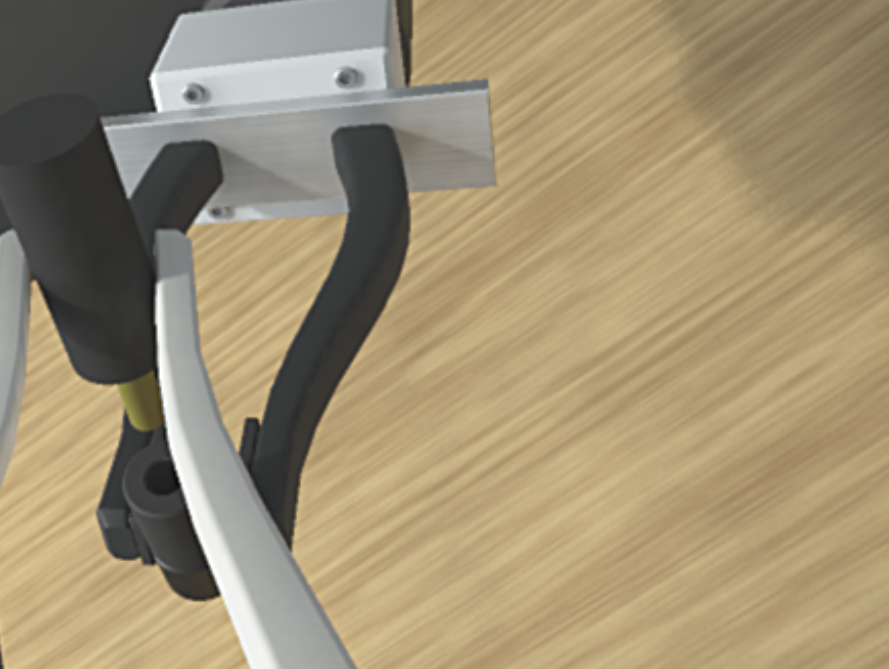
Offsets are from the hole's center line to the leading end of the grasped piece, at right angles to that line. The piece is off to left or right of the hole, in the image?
Right
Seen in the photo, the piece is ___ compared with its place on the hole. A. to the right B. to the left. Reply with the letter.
A
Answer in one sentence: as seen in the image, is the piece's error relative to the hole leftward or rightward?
Its error is rightward.
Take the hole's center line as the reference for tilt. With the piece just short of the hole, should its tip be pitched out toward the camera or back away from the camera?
Back away from the camera
